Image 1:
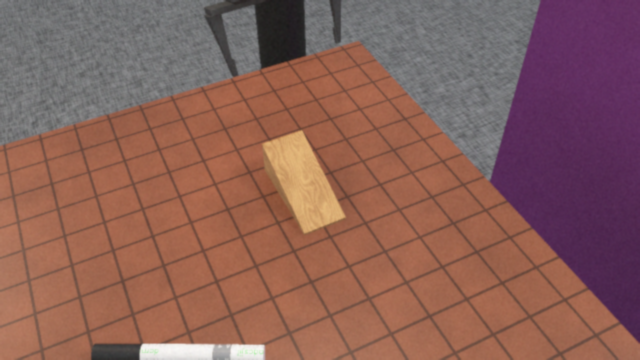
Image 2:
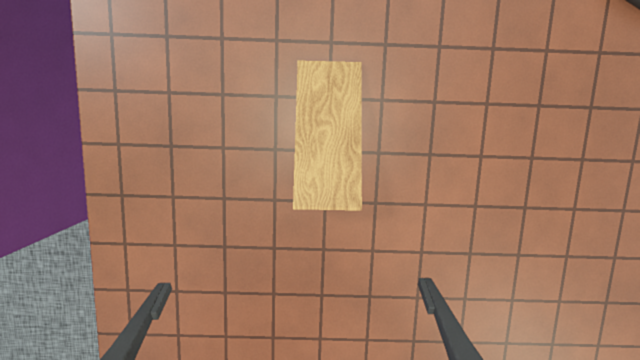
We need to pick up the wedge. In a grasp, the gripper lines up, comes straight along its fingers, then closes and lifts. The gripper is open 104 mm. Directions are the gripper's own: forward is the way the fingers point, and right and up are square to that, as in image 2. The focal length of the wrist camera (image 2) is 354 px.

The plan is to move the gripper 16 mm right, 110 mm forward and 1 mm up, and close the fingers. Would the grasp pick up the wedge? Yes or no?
Yes
